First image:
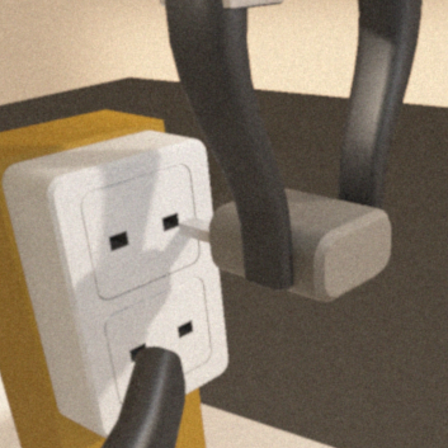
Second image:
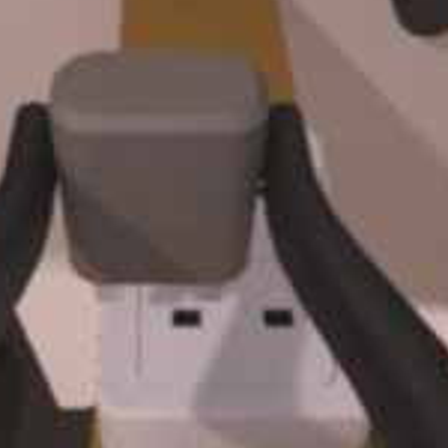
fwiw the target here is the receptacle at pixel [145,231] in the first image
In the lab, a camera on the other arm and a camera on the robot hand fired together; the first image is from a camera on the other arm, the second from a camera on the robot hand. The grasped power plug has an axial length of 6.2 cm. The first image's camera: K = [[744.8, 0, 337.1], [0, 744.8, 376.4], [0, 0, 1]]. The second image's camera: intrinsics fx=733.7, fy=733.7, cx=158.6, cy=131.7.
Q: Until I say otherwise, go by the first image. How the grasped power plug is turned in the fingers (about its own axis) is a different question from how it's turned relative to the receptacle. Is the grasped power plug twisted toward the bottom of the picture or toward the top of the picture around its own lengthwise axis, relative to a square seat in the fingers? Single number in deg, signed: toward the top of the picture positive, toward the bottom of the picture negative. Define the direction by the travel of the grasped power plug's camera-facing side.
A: 0
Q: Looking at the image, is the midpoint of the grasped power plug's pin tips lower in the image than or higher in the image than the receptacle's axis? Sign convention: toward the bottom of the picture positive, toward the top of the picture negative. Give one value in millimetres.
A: -10.4
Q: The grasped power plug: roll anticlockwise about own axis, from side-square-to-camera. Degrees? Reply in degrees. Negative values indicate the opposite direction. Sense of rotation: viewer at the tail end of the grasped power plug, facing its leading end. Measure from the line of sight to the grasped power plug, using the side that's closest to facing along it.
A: 26
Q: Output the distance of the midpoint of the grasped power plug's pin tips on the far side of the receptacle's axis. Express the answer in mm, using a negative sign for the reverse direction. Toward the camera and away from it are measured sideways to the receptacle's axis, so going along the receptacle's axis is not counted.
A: 14.4
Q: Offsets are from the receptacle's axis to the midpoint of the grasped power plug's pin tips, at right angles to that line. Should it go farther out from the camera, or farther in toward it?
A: Farther in toward the camera, 14.4 mm.
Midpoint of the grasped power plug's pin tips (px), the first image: [209, 216]
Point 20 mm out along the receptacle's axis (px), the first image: [187, 243]
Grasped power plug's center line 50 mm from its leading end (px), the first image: [326, 247]
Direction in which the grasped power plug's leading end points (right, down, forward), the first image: [-0.80, -0.30, 0.53]
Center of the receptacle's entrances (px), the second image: [232, 317]
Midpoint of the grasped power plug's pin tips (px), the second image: [159, 295]
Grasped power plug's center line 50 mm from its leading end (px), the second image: [159, 134]
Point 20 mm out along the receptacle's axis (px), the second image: [238, 266]
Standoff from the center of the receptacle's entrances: 12.5 mm
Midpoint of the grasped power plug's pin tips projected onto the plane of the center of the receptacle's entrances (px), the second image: [159, 326]
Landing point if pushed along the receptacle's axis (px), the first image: [184, 209]
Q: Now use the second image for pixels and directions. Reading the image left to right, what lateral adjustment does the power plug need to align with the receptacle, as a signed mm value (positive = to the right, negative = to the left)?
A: +17.3 mm
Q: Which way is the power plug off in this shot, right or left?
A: It's off to the left.
